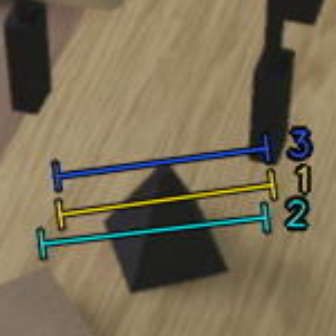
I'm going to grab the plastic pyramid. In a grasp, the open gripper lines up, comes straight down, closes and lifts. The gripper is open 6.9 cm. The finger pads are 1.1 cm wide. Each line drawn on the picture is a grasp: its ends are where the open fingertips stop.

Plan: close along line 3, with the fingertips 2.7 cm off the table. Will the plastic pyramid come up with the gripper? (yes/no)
no
